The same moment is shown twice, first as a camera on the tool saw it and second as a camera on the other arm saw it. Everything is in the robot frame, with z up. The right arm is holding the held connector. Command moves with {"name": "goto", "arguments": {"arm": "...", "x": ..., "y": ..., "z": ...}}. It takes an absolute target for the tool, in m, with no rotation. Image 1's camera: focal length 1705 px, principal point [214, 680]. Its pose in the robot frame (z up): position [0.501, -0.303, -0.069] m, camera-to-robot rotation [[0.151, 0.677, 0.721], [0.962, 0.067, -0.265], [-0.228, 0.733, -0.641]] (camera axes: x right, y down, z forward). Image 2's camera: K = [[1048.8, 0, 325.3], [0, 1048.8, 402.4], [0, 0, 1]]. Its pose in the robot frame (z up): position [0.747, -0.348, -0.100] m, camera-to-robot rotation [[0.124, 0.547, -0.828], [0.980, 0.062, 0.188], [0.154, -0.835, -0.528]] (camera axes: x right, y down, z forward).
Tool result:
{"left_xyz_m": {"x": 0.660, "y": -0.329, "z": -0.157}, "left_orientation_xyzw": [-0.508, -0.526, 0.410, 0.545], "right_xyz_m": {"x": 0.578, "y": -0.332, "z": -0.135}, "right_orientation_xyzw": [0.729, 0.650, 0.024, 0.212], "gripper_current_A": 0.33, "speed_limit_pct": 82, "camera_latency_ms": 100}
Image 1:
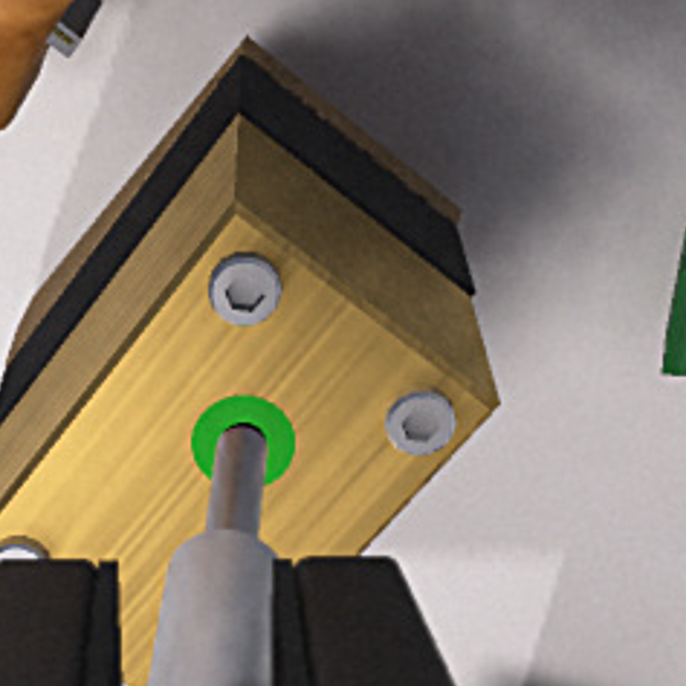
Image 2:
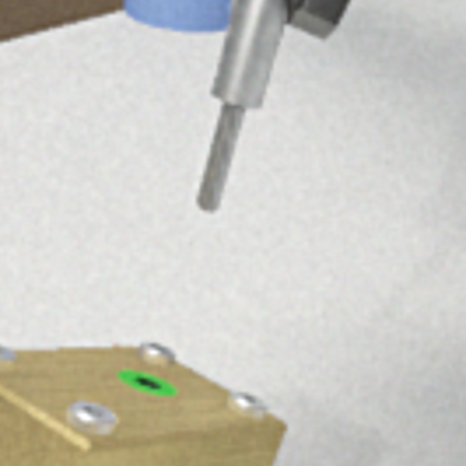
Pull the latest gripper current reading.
0.33 A
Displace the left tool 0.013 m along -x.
{"name": "goto", "arguments": {"arm": "left", "x": 0.647, "y": -0.329, "z": -0.157}}
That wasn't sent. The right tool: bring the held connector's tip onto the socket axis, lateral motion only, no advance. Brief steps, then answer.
Now at {"x": 0.578, "y": -0.332, "z": -0.135}
Move by {"x": 0.012, "y": -0.001, "z": 0.003}
x: 0.578 + 0.012 = 0.590
y: -0.332 - 0.001 = -0.333
z: -0.135 + 0.003 = -0.132
Answer: {"name": "goto", "arguments": {"arm": "right", "x": 0.590, "y": -0.333, "z": -0.132}}
